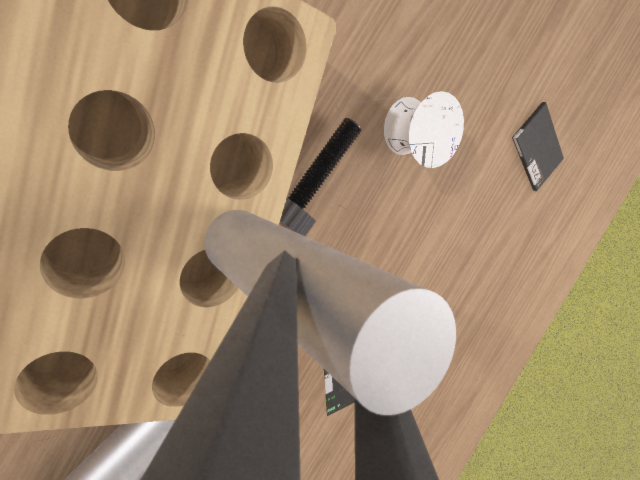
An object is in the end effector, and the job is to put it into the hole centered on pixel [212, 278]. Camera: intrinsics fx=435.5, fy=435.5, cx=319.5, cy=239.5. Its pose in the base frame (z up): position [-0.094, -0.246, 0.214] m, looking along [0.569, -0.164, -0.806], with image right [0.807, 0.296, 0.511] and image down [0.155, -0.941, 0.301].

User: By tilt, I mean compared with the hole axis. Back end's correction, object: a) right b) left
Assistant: a

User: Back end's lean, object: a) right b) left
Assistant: b

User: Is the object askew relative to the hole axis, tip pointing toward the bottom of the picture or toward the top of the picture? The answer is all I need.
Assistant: Down

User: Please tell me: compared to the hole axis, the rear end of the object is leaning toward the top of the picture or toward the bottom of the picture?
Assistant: Up

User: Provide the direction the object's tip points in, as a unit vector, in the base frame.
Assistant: [0.08, -0.09, -0.99]

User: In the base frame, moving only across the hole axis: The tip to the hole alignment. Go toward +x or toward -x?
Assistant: -x

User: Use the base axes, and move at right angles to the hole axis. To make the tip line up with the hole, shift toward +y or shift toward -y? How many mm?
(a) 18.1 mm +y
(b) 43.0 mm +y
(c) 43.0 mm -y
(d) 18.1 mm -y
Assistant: d

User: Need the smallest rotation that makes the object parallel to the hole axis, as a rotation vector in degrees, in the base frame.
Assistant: [5, 5, 0]

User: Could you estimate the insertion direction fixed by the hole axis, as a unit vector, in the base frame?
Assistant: [0.00, 0.00, -1.00]

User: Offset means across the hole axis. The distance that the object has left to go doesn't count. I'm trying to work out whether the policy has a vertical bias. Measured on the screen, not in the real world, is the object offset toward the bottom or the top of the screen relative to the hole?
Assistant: Top
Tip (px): [236, 241]
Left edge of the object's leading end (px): [204, 246]
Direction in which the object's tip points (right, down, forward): [-0.47, -0.20, 0.86]
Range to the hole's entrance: 19.2 cm
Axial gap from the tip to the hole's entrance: 1.8 mm
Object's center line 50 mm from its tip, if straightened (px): [290, 287]
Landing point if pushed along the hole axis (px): [234, 240]
